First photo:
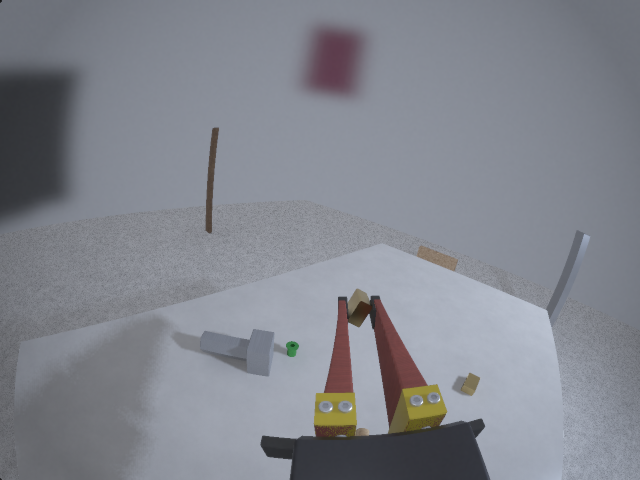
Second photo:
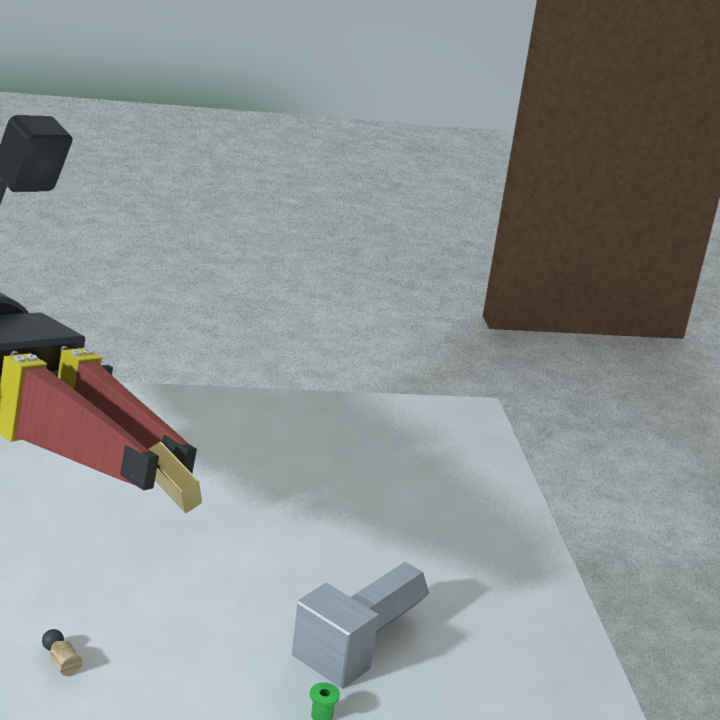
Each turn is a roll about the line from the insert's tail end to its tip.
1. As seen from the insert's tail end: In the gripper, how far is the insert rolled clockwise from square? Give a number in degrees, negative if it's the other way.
30
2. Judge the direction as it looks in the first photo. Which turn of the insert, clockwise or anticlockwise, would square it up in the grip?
anticlockwise
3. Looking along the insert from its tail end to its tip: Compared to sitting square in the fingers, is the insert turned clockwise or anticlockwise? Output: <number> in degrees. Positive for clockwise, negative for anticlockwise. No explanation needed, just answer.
30
